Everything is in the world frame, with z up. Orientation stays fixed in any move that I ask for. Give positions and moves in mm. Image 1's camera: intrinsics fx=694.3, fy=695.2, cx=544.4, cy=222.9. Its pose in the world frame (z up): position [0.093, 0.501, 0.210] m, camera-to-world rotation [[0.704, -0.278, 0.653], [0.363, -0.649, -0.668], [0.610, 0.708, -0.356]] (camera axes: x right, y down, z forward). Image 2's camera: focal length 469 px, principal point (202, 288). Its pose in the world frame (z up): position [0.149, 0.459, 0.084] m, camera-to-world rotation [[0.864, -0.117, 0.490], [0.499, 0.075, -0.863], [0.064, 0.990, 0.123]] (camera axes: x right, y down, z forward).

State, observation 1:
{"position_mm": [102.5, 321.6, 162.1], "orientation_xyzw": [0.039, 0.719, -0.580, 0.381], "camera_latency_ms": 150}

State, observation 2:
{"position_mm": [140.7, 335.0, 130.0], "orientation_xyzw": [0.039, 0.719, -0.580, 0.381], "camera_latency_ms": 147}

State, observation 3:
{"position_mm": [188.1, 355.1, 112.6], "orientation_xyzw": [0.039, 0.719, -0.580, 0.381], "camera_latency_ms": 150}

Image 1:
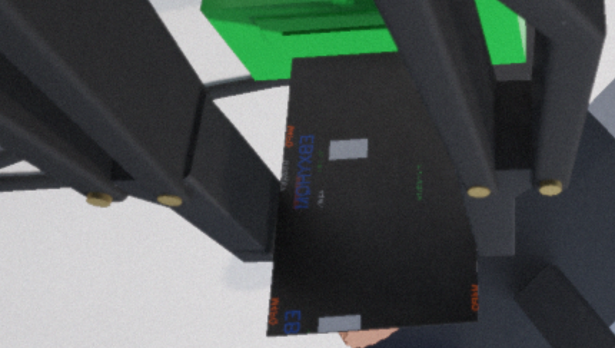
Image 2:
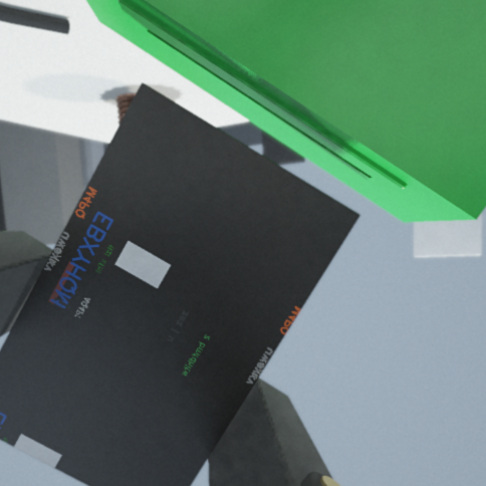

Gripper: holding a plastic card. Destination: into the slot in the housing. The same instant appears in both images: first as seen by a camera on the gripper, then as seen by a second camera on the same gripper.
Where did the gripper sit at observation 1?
[102.5, 321.6, 162.1]
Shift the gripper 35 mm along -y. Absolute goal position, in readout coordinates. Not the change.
[188.1, 320.1, 112.6]
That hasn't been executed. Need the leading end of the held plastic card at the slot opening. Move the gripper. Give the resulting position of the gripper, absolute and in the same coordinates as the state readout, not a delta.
[188.1, 357.8, 103.9]
